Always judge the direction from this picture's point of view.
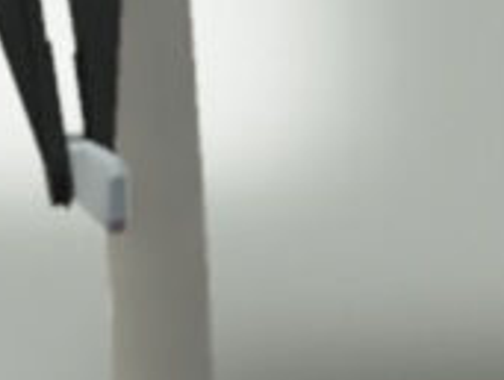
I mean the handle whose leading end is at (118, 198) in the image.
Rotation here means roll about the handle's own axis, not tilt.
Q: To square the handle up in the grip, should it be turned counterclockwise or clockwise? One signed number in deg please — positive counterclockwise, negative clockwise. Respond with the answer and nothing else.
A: 6.9
